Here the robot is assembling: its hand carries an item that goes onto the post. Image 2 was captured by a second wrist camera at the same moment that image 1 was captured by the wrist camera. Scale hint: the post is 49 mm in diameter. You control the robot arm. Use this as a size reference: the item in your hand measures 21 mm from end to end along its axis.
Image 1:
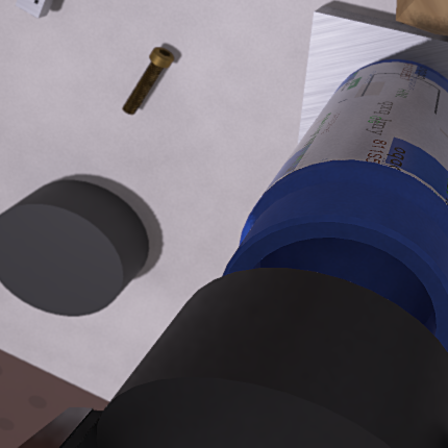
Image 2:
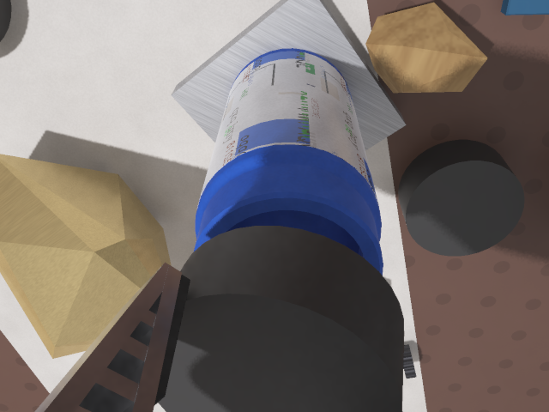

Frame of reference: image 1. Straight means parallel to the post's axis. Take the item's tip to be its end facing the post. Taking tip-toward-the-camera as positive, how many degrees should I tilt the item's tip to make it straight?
-10 degrees
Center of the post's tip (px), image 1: [337, 322]
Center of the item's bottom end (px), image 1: [318, 379]
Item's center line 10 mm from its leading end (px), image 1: [296, 430]
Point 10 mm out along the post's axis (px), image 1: [325, 358]
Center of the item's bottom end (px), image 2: [286, 318]
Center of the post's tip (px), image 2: [287, 275]
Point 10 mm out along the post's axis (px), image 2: [286, 303]
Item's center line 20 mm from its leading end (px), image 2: [265, 391]
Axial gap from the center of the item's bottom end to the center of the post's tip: 15.0 mm
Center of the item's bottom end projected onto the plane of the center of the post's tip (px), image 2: [286, 275]
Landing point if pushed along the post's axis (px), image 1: [337, 322]

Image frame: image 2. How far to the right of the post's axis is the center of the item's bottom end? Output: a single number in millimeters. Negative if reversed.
0.0

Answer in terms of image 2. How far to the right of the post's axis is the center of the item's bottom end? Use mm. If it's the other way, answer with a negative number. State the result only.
0.0
